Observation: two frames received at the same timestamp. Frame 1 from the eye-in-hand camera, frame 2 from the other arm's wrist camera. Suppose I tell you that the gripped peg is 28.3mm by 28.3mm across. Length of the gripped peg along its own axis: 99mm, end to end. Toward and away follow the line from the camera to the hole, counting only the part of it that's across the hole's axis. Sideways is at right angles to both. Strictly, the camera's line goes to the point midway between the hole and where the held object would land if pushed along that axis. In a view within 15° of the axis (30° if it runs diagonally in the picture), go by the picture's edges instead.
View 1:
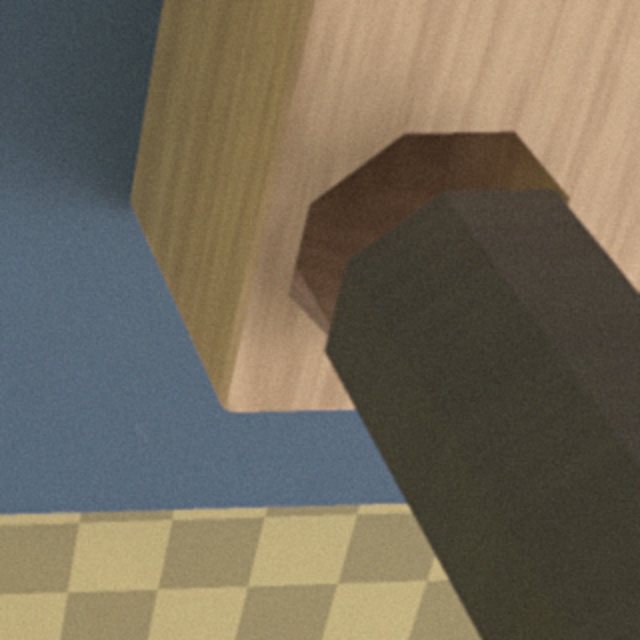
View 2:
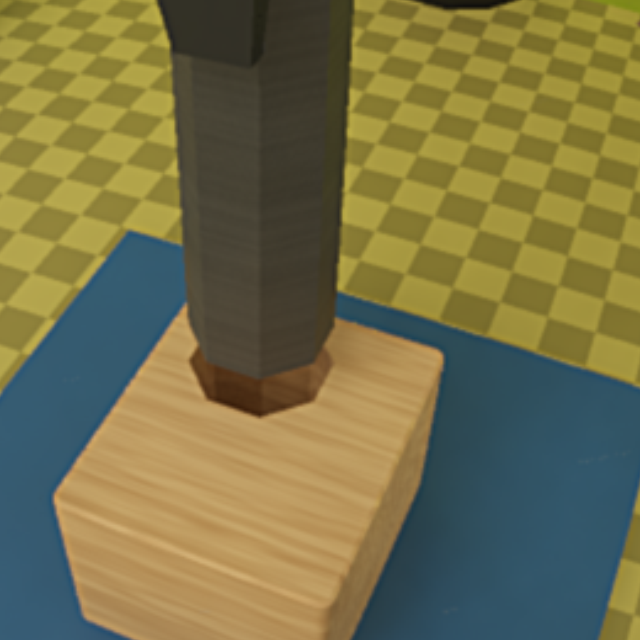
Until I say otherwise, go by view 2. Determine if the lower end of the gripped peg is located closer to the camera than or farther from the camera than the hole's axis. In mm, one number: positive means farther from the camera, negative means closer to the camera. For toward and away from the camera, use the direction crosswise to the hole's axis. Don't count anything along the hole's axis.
0.0
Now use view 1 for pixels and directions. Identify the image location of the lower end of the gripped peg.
[464, 303]
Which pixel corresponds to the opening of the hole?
[427, 247]
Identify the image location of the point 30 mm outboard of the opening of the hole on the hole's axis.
[534, 407]
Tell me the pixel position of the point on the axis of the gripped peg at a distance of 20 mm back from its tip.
[539, 415]
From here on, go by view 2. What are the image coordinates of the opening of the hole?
[261, 361]
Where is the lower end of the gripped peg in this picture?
[261, 324]
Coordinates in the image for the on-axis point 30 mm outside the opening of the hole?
[261, 257]
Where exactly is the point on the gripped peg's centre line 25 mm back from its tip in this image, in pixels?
[261, 233]
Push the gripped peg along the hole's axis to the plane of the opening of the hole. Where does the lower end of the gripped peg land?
[261, 361]
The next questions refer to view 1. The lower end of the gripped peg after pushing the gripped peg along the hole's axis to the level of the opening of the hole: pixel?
[426, 247]
